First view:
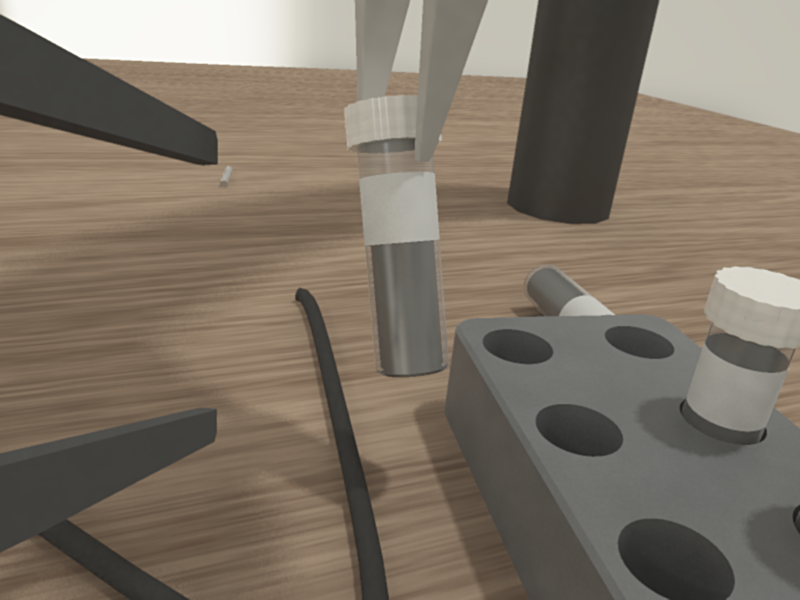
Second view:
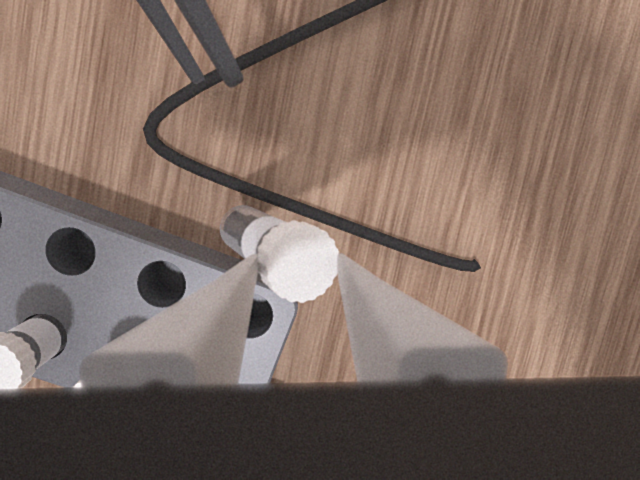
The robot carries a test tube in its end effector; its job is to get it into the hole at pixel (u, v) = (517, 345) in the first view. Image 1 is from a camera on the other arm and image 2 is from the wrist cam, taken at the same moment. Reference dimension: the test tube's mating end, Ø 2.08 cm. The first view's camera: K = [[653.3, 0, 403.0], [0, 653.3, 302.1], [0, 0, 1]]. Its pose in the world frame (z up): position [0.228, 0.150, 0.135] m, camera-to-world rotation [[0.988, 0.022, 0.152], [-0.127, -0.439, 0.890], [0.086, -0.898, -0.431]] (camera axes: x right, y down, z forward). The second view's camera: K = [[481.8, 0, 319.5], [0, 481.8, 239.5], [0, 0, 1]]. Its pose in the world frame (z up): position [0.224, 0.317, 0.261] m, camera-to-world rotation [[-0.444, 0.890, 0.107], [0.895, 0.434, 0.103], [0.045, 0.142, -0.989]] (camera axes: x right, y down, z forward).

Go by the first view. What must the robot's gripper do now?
Tilt the test tube's rear end 12 degrees right and 19 degrees toward the camera, pivoting on its leading end. Shift the test tube 30.1 mm right and 31.5 mm away from the camera. Then slide it straight in.
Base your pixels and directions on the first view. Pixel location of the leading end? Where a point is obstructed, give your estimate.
[412, 370]
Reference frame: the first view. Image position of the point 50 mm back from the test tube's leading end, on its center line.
[398, 192]
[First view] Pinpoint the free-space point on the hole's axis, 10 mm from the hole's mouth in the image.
[522, 318]
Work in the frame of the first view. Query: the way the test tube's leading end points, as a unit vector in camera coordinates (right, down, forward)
[0.08, 0.99, 0.08]
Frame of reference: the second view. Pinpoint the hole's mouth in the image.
[249, 315]
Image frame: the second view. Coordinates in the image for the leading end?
[241, 227]
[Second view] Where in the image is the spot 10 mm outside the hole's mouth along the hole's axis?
[247, 322]
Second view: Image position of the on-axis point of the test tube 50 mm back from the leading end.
[279, 249]
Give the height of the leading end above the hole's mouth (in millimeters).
3.8 mm
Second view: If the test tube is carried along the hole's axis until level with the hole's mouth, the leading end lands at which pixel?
[242, 226]
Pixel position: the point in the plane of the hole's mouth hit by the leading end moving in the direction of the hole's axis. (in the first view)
[411, 381]
